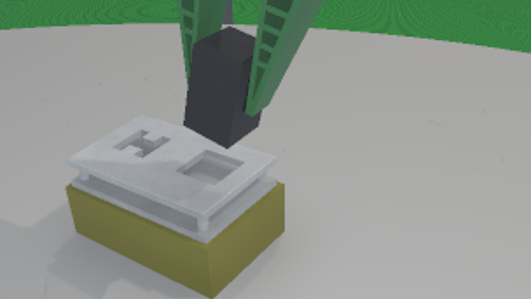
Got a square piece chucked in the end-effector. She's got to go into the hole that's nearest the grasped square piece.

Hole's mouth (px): (210, 166)
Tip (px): (221, 127)
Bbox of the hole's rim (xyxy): [174, 149, 245, 185]
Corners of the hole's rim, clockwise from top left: (174, 171), (206, 149), (245, 162), (214, 185)
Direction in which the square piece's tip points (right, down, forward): [-0.17, 0.63, 0.75]
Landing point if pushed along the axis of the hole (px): (224, 180)
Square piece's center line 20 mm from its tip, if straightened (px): (218, 85)

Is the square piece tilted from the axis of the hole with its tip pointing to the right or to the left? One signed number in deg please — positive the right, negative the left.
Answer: -10

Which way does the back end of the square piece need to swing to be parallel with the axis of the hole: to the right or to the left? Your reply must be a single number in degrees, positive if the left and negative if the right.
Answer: 10

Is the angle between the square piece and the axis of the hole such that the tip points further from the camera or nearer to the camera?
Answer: Further

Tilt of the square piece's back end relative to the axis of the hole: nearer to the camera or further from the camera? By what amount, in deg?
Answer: 8° nearer

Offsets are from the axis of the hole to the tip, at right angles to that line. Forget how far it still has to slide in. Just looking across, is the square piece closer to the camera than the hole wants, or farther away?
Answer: closer

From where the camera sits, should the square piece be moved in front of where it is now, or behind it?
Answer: behind
